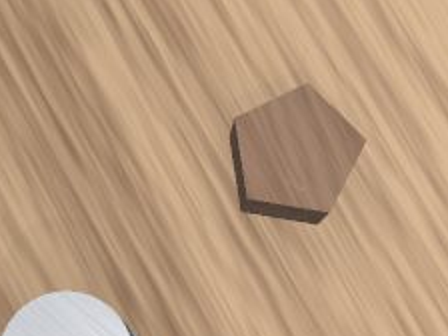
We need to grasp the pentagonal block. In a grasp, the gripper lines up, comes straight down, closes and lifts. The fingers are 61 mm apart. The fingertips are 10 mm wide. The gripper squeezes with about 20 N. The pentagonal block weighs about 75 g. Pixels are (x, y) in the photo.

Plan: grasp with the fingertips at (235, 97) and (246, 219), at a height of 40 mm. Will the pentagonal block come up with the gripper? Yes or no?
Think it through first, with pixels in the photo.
Way in: clear.
The fingers overlap it by 4 mm from their tips.
Width at the pads: 43 mm
Once gripped, the pads press on it about 20° from head-on.
Weight: about 75 g
Center of mass: (291, 158), 26 mm horizontally from the middle of where it's gripped
The pads can hold that.
Answer: Yes
